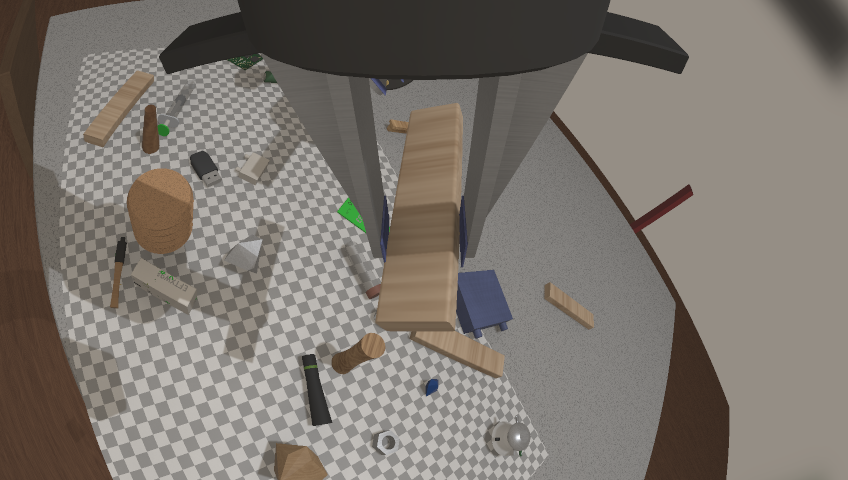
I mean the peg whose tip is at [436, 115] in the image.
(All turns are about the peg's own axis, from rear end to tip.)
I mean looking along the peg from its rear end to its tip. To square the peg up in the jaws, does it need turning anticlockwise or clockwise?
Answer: Clockwise

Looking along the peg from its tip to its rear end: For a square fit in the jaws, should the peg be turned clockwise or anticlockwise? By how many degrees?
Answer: 16.8° anticlockwise
